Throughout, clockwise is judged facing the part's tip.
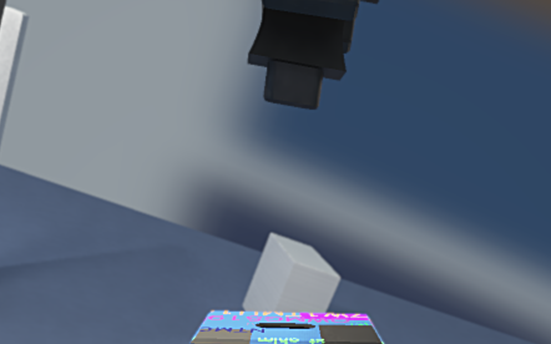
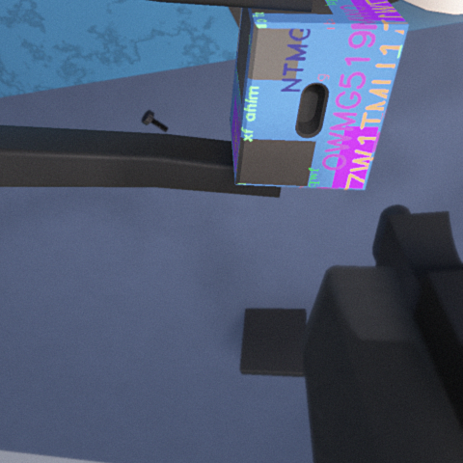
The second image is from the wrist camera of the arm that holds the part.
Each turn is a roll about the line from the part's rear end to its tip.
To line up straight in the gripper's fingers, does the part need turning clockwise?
No
